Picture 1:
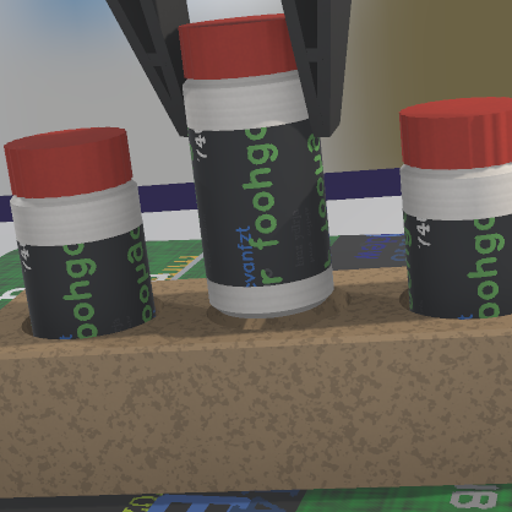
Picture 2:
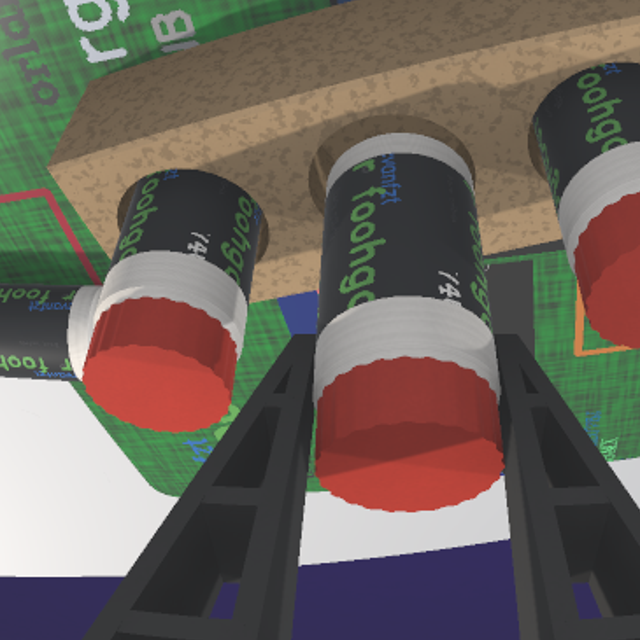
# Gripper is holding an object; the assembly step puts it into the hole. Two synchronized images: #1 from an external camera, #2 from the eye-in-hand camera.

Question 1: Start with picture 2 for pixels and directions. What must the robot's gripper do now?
It's lined up and straight, so slide it straight in.
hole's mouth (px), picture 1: [278, 305]
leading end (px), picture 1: [272, 300]
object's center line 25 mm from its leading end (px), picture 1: [262, 206]
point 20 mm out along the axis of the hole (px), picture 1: [270, 229]
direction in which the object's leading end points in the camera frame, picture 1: [0.10, 0.95, 0.28]
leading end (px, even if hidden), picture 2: [399, 186]
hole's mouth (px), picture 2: [392, 182]
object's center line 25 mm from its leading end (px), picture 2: [402, 267]
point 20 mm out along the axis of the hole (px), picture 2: [393, 245]
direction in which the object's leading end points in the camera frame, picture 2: [-0.03, -0.69, 0.72]
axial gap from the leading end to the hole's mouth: 0.12 cm
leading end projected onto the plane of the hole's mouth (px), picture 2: [399, 182]
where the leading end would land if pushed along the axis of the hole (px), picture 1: [272, 304]

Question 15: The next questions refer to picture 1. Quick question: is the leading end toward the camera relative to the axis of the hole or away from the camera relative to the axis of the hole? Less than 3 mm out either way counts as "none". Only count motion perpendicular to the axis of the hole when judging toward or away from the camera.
none
